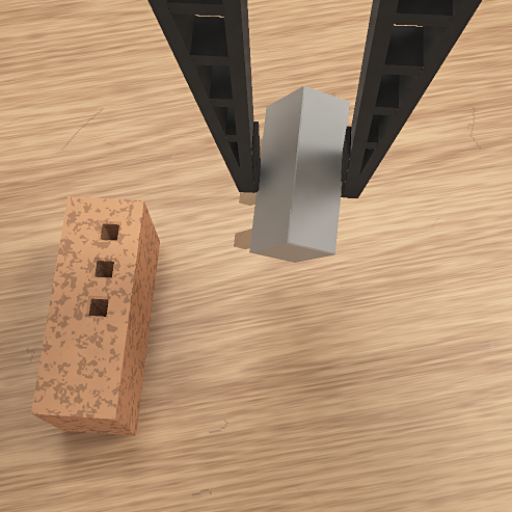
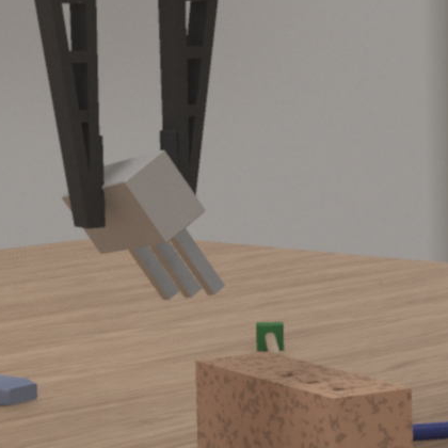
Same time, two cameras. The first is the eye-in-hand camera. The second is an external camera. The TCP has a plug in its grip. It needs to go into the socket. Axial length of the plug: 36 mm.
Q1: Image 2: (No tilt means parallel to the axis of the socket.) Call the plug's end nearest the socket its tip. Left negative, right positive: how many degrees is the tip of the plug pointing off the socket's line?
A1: 32°
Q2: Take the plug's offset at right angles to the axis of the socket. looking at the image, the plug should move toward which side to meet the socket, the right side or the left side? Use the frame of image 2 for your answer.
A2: the right side
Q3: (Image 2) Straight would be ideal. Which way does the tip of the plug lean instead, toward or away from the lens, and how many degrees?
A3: Away from the lens, 9°
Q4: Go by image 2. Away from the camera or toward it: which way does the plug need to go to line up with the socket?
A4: away
